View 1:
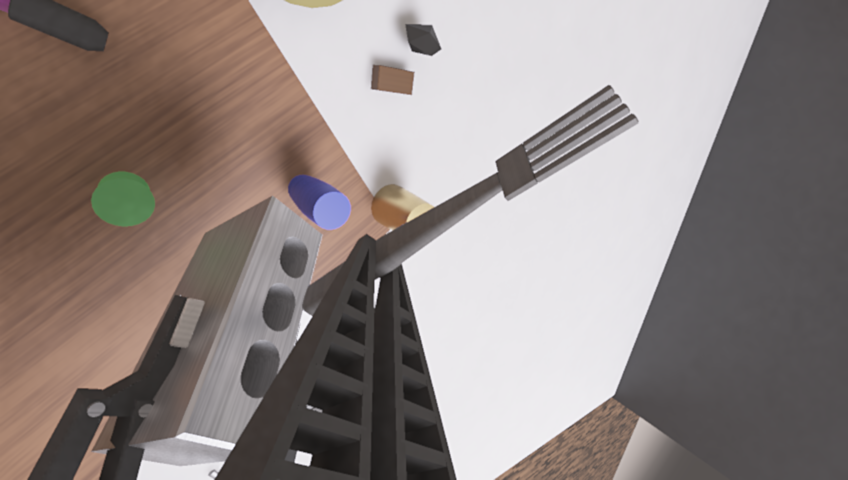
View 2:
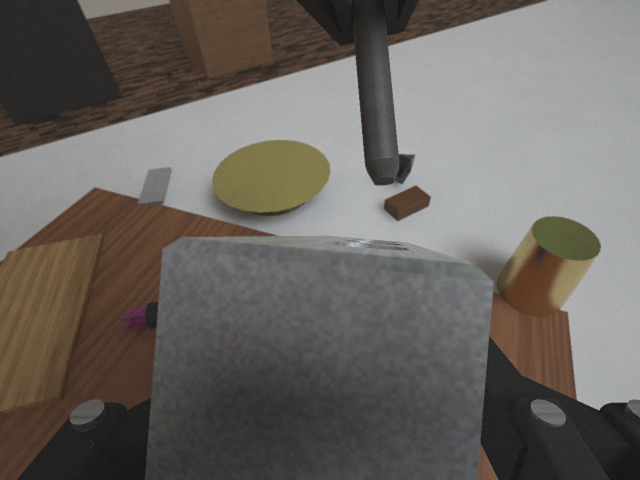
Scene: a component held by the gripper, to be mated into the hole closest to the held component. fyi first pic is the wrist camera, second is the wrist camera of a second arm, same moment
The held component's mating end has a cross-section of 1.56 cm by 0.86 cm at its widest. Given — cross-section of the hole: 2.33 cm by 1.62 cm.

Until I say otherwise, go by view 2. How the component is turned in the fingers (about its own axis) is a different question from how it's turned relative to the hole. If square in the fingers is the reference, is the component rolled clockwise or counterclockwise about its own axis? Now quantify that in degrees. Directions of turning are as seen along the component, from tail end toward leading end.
Counterclockwise, 1 degree
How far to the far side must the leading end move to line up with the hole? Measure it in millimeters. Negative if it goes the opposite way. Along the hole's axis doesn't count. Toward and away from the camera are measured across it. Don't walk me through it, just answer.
1.7
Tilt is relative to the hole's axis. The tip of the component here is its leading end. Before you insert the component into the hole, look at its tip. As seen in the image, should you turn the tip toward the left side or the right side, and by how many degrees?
The left side, 10 degrees
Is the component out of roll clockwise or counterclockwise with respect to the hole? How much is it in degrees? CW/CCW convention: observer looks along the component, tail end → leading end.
Clockwise, 2 degrees
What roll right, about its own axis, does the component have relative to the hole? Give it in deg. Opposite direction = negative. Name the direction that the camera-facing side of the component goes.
-2
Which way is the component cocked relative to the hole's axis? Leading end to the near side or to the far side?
Near side
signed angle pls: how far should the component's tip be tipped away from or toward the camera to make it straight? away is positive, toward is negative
+4°
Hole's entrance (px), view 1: (279, 306)
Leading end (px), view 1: (307, 303)
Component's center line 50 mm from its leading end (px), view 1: (387, 252)
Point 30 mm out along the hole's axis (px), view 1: (328, 289)
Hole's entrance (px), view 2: (370, 242)
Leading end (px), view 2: (383, 181)
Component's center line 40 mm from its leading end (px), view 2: (370, 38)
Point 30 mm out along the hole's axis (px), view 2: (379, 131)
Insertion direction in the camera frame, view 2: [-0.08, 1.00, 0.01]
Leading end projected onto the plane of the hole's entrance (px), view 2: (378, 243)
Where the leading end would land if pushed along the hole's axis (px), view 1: (282, 312)
